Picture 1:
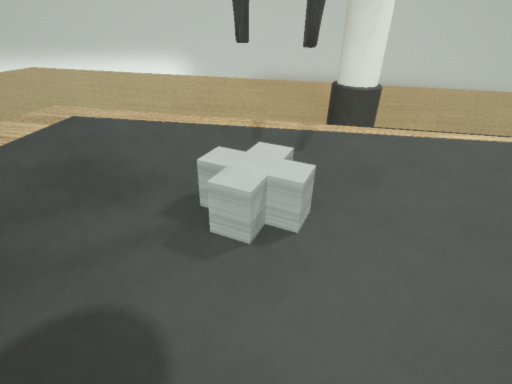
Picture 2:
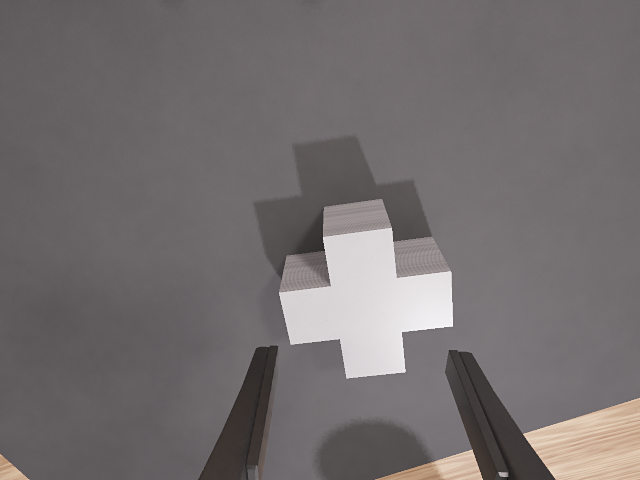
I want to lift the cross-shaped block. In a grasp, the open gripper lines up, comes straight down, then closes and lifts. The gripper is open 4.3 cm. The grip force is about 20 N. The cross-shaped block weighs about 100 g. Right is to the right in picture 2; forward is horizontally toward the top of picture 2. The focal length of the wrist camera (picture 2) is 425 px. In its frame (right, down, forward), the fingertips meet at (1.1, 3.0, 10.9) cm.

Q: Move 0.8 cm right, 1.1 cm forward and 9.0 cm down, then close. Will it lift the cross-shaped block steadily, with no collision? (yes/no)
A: no
